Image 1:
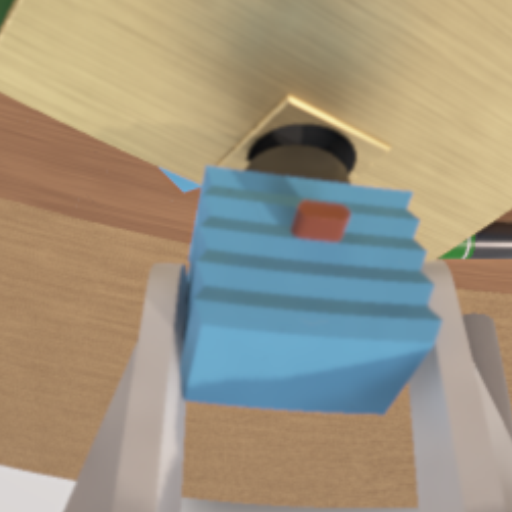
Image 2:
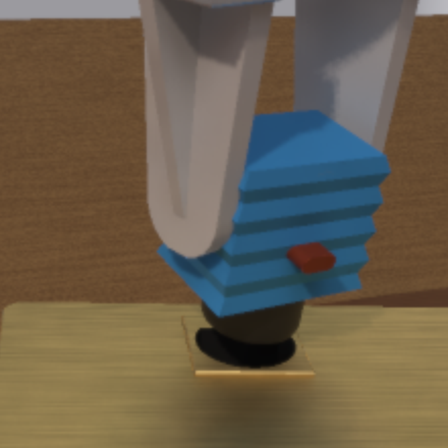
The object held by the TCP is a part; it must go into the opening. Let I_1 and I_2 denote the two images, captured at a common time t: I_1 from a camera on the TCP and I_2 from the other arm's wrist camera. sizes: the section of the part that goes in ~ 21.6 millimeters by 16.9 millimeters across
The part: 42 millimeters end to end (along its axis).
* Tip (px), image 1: (294, 184)
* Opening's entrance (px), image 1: (301, 160)
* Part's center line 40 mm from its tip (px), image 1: (302, 364)
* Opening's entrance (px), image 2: (245, 341)
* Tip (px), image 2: (249, 316)
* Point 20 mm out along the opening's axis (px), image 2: (253, 255)
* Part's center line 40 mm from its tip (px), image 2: (284, 148)
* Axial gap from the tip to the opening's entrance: 5.2 mm
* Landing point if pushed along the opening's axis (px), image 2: (247, 337)
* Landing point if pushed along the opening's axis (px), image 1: (293, 164)

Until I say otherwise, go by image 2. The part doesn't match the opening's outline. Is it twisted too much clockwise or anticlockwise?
anticlockwise

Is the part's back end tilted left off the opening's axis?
No

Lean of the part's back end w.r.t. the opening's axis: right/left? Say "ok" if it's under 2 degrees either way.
Right

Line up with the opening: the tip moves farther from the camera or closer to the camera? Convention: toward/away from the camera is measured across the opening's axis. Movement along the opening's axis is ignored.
Closer

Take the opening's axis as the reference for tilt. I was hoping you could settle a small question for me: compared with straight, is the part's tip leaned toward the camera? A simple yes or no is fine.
No

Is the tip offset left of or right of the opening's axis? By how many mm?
Right, 0.3 mm

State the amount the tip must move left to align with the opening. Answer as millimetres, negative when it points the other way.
+0.3

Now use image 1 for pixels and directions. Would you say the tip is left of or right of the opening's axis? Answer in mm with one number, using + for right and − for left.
-1.6

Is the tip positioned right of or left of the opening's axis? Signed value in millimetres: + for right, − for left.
-1.6
